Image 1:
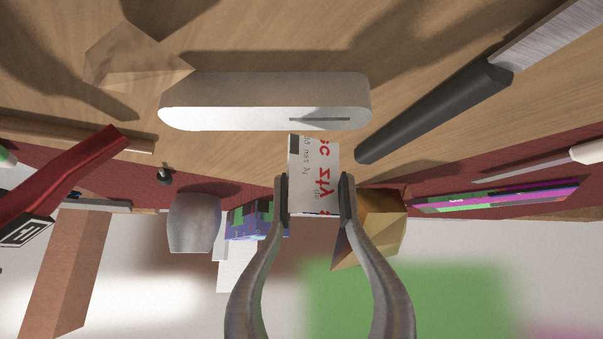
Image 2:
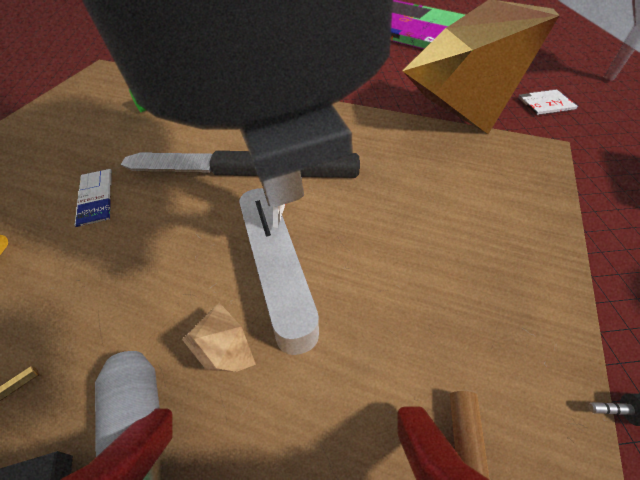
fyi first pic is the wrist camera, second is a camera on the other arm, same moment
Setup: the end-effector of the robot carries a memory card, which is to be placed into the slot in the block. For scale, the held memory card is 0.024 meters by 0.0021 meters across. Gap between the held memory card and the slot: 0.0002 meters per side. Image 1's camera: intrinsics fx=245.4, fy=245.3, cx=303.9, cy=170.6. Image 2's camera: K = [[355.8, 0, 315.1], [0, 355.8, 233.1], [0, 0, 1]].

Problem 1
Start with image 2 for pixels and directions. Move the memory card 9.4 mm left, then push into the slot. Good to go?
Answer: Not yet. Tilt the memory card's rear end 5° left, pivoting on its leading end. Roll it 28° counterclockwise, as seen from its rear end. Then make that move, and push it straight in.
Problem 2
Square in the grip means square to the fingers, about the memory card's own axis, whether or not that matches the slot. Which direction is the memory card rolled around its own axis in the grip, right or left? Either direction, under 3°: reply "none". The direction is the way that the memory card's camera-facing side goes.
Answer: left
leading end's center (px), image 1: (314, 139)
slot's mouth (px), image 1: (319, 119)
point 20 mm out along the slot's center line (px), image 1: (320, 165)
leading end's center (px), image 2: (281, 209)
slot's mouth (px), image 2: (262, 217)
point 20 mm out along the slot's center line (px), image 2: (256, 186)
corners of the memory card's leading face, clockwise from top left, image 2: (285, 191), (289, 192), (277, 228), (273, 227)
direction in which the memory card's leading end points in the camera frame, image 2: [-0.08, 0.65, 0.76]
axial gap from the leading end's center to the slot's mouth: 4.3 mm
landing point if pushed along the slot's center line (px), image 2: (282, 215)
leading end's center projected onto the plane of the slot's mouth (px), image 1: (314, 130)
